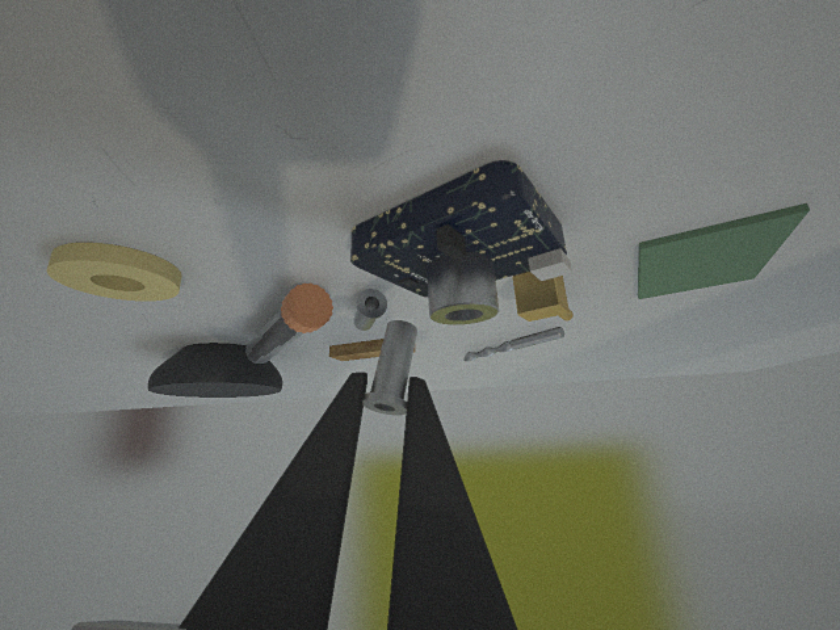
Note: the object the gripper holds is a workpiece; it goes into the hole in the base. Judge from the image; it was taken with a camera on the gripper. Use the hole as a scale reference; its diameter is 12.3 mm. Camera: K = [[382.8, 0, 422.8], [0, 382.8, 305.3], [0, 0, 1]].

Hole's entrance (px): (464,315)
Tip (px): (402,328)
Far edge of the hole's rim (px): (463,320)
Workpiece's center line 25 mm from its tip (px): (385,401)
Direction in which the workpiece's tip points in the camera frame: [0.17, -0.84, 0.52]
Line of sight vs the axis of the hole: 73°
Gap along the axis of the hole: 2 mm
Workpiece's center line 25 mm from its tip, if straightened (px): (405,405)
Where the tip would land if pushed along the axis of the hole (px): (402,323)

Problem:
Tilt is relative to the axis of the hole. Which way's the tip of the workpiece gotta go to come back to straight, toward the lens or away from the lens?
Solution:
Toward

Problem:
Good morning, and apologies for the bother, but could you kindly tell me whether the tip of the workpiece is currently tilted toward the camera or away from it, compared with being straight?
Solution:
Away

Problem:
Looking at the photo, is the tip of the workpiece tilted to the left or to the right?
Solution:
To the right.

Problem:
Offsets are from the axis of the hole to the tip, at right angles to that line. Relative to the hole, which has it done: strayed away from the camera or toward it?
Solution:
away

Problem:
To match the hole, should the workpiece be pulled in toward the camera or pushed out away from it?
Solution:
Pulled in
